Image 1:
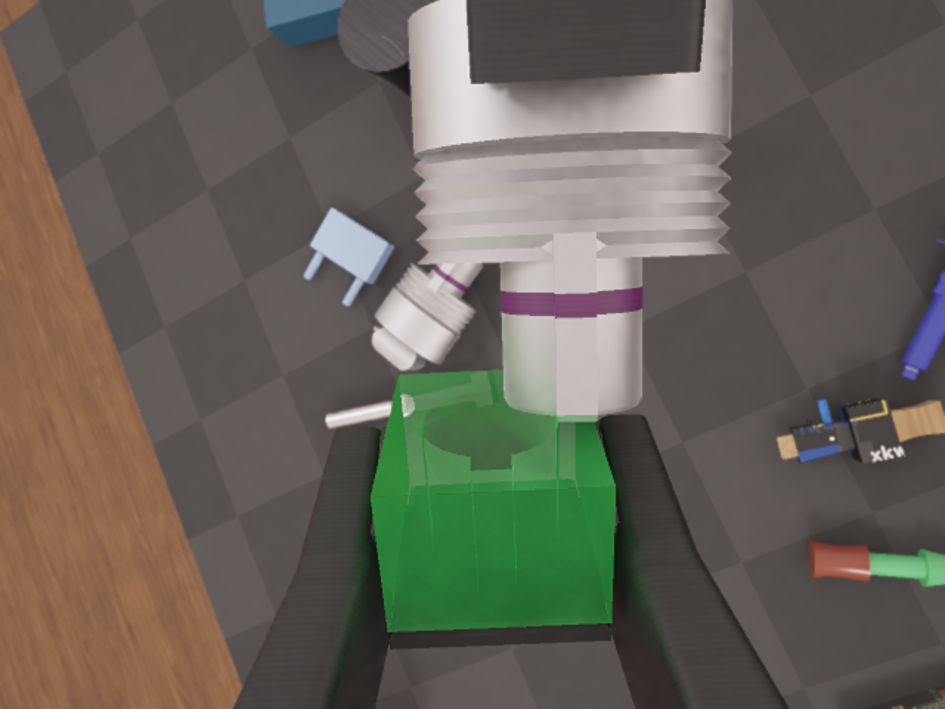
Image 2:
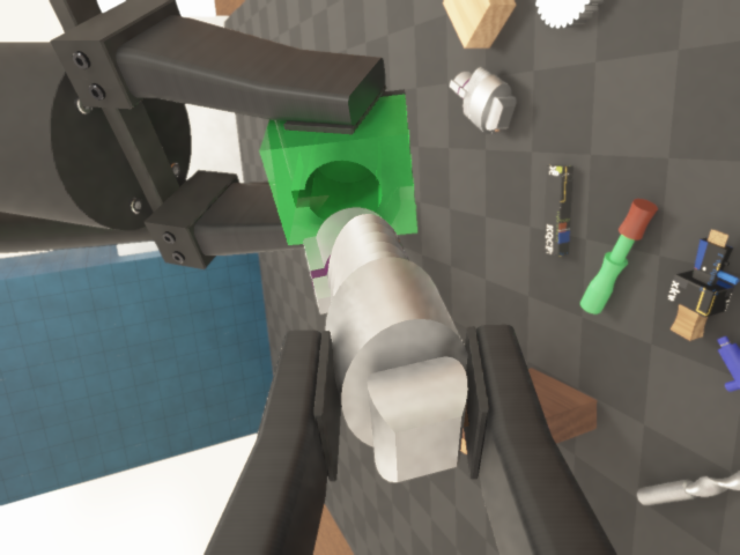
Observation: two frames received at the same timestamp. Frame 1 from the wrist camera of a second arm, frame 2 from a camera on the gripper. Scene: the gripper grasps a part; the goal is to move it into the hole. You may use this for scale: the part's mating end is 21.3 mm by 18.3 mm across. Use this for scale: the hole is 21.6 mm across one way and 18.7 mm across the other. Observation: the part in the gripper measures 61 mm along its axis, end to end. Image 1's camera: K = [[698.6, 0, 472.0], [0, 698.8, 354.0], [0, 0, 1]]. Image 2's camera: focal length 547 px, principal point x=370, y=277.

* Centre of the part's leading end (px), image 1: x=572, y=401
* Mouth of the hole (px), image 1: x=489, y=421
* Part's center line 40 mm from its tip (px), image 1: x=567, y=90
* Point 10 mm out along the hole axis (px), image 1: x=486, y=353
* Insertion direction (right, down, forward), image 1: [0.05, 0.92, 0.39]
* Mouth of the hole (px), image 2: x=343, y=194
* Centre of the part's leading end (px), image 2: x=351, y=236
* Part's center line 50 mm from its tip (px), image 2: x=408, y=397
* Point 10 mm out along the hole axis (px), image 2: x=341, y=219
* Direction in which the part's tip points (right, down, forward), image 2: [-0.24, -0.65, 0.72]
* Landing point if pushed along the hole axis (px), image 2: x=351, y=230
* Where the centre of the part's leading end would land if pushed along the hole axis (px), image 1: x=572, y=416
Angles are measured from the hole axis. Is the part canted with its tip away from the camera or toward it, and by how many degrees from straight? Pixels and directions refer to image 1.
Tip toward the camera, 14.5°
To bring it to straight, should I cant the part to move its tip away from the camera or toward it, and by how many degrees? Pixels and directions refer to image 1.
Tip away from the camera, 14.5°
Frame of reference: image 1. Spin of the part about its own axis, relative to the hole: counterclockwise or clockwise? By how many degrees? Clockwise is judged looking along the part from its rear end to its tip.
Clockwise, 4.5°
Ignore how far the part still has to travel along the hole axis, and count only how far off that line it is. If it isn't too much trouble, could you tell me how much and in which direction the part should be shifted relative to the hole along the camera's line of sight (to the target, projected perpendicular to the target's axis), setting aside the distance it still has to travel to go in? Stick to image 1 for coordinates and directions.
1.0 mm toward the camera
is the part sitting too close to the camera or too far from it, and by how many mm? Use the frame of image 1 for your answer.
too far from the camera, 1.0 mm
